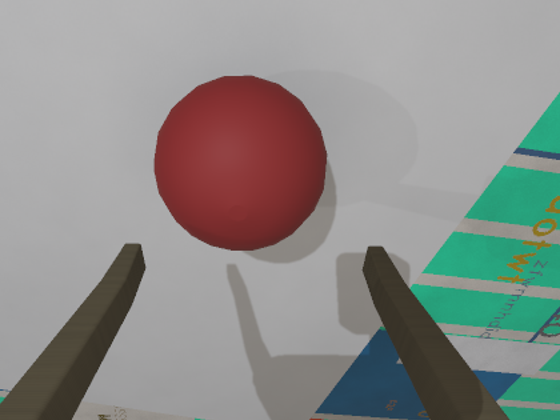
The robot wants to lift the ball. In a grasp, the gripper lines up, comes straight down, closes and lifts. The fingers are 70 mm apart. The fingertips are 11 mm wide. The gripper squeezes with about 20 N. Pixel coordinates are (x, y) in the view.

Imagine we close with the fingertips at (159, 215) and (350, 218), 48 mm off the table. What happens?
It slips out of the fingers as they lift.
